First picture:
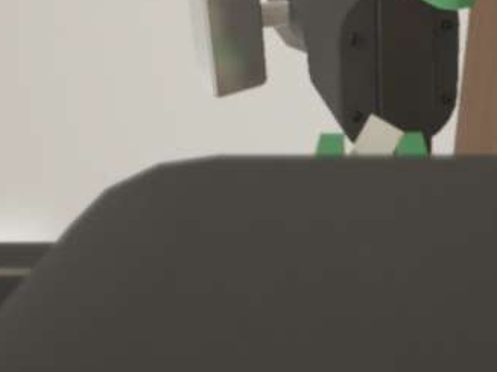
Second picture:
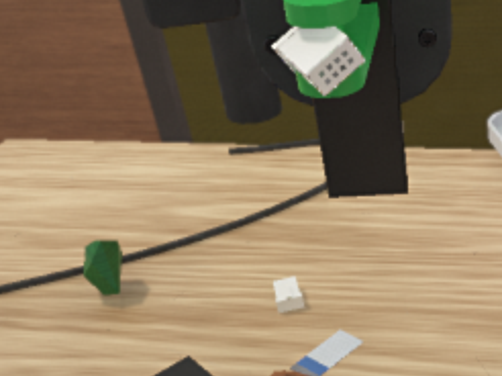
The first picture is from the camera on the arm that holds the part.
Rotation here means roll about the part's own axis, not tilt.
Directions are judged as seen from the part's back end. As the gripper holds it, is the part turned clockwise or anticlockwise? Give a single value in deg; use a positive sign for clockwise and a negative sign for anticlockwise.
30
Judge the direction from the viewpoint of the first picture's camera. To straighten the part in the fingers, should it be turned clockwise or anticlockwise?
Anticlockwise
